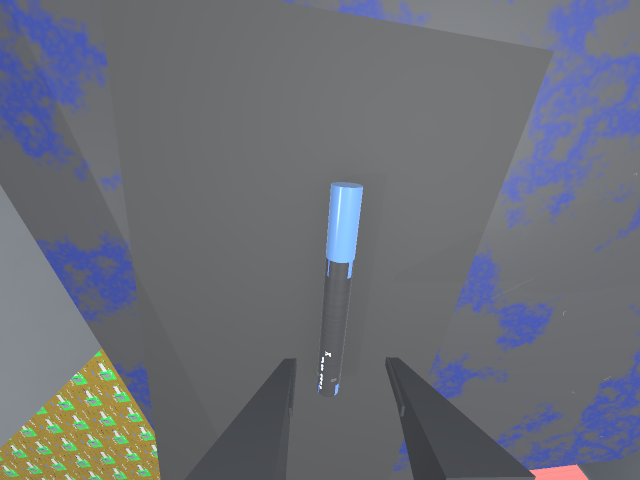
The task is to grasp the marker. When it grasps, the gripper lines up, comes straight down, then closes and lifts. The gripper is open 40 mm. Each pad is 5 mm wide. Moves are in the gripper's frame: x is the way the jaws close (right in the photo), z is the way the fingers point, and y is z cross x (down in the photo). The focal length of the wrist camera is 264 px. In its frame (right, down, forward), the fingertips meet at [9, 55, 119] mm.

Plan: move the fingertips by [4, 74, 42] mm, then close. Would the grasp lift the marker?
No.

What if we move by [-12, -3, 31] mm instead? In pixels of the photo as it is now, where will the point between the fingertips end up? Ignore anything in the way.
[314, 312]

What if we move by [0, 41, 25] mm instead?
[335, 381]

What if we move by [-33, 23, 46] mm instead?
[282, 332]

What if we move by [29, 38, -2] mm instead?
[398, 421]
